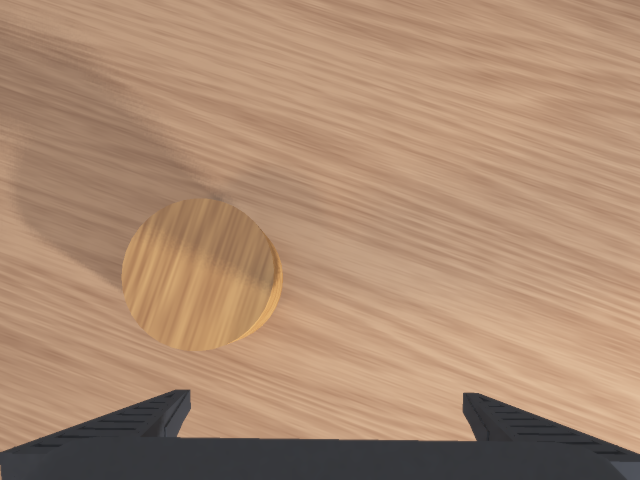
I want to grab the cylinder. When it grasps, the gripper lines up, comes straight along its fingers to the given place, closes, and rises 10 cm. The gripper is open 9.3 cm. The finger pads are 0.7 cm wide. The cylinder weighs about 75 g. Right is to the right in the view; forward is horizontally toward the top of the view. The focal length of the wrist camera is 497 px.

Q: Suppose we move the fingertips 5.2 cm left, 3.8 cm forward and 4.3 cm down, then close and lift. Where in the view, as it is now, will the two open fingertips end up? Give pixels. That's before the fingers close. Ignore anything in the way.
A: (102, 291) and (313, 293)

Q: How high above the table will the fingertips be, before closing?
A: 2.4 cm

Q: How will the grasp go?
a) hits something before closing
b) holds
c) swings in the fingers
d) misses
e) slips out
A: b
